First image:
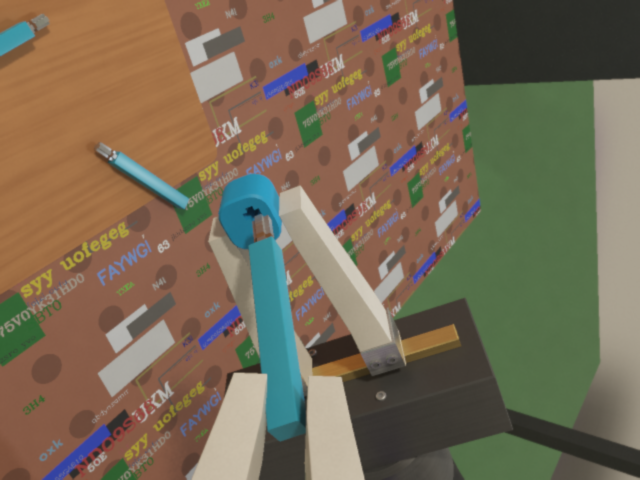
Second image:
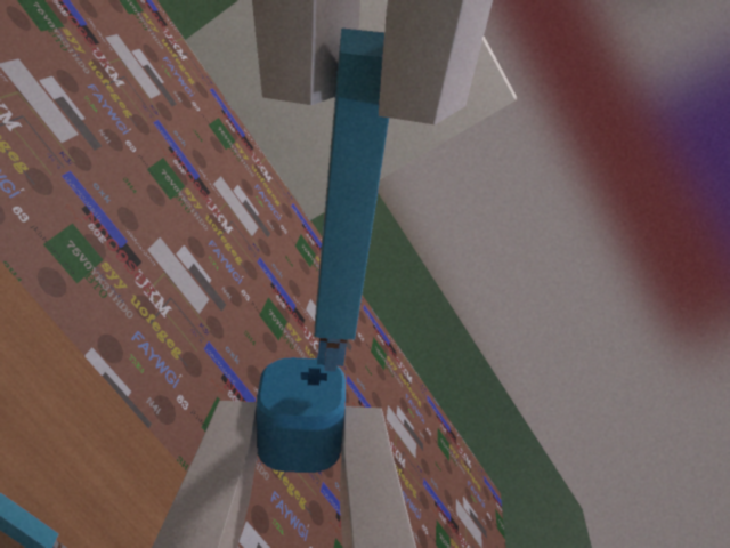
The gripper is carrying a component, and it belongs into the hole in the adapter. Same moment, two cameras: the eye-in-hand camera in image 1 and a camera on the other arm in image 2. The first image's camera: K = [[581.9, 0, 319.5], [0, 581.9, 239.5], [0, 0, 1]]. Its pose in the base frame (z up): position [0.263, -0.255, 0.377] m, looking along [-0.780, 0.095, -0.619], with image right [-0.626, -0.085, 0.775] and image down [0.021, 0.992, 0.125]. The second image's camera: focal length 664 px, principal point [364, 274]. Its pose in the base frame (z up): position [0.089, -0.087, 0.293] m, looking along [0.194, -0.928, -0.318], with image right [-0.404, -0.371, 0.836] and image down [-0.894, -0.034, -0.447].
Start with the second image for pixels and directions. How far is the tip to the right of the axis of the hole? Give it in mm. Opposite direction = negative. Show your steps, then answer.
Tip at [330, 361], hole at [313, 376]
Gap along the axis ≈ 5.8 mm
Pushed straight in, it lands at [329, 379]
Its miss has a component of 15.4 px to the right
Scale that way ≈ 3.91 px/mm
Offset = 15.4 / 3.91 = 3.9 mm
Answer: 3.9
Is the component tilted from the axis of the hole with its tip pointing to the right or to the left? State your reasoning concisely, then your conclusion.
Tip at [330, 361]
50 mm back along its center line: [349, 207]
If it were straight, that would be at [342, 174]
The difference has a component of 7.7 px to the right
At about 4.86 px/mm, that's 7.7 / 4.86 = 1.6 mm
Its rear end leans asin(1.6 / 50) = 2° that way, so its tip points to the left
Answer: Left
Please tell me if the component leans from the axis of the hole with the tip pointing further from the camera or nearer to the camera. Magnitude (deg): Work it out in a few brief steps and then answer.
If it were straight, the component would be seen about 52° from end-on
It's seen about 37° from end-on
Its rear end leans 52 - 37 = 15° nearer to the camera, so its tip points further from the camera
Answer: Further, 15°
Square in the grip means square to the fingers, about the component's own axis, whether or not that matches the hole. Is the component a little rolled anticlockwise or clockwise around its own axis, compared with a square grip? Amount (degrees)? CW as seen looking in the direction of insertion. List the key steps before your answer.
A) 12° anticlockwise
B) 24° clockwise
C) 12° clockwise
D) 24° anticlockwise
Across its tip, its midline runs from [317, 360] to [343, 361]
Square in the fingers, that would run from [318, 356] to [342, 366]
So it's rolled about 24° anticlockwise
Answer: D
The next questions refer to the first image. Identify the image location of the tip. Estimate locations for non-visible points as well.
[261, 220]
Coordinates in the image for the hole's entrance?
[252, 214]
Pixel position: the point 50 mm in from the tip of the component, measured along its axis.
[275, 329]
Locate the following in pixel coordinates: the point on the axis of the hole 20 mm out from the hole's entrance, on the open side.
[248, 243]
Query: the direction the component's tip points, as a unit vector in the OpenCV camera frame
[-0.16, -0.72, 0.68]
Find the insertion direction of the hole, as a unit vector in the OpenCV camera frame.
[-0.03, -0.55, 0.83]
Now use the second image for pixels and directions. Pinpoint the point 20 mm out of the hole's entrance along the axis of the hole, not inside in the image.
[317, 311]
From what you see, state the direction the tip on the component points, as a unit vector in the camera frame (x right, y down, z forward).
[-0.11, 0.70, 0.70]
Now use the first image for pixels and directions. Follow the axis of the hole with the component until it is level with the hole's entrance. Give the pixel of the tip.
[262, 212]
